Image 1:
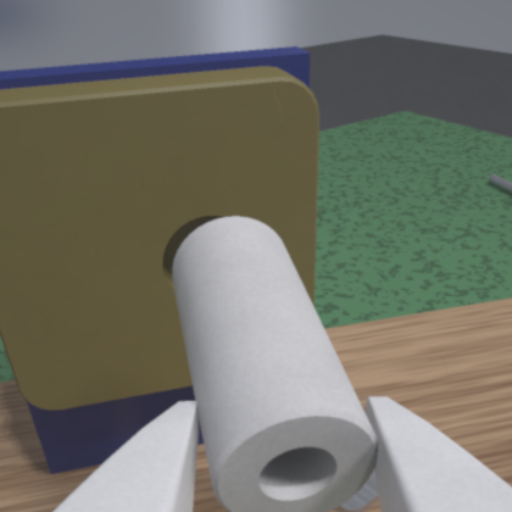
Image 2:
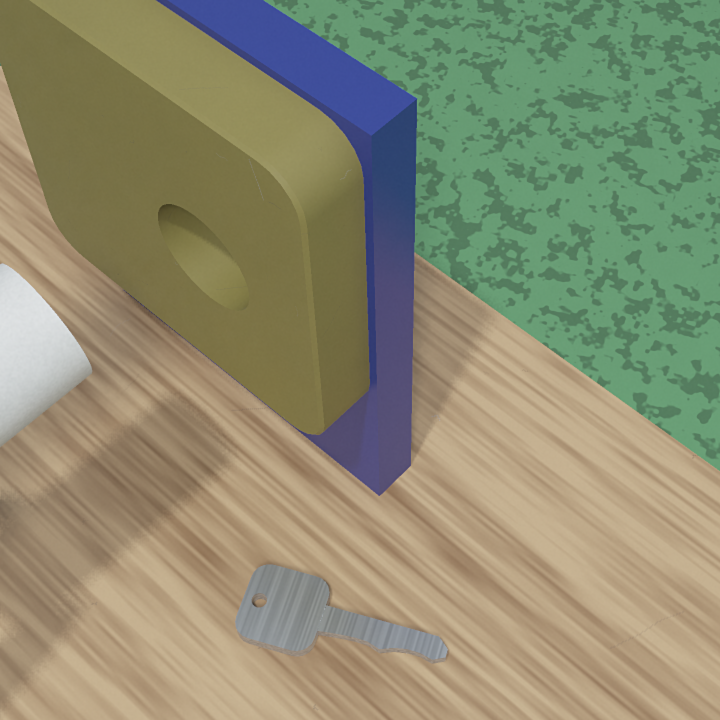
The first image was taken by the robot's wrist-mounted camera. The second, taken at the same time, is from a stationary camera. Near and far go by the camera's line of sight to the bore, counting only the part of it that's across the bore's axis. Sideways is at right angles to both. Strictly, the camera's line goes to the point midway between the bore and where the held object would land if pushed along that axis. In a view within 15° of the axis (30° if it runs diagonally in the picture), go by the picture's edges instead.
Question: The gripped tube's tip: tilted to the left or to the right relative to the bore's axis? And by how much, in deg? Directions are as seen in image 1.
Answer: right, 4.6°

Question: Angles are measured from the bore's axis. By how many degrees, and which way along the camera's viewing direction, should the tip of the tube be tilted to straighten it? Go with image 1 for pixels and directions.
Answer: 3.3° away from the camera

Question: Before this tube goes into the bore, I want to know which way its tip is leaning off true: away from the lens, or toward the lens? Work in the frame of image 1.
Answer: Toward the lens

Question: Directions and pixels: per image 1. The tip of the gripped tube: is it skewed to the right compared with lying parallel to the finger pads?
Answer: no

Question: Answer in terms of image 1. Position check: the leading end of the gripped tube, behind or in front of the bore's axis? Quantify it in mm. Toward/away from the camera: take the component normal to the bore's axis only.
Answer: in front, 15.5 mm
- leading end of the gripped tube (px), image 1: [231, 271]
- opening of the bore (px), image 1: [210, 261]
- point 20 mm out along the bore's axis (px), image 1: [224, 292]
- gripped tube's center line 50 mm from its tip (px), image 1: [278, 414]
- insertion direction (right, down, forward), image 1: [-0.25, -0.59, 0.77]
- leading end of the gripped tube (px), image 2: [46, 319]
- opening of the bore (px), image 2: [203, 258]
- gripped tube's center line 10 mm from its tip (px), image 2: [6, 350]
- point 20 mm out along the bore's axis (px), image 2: [135, 312]
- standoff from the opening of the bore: 39.3 mm
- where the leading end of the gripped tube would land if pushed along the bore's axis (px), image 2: [189, 208]
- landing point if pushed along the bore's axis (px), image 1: [200, 212]
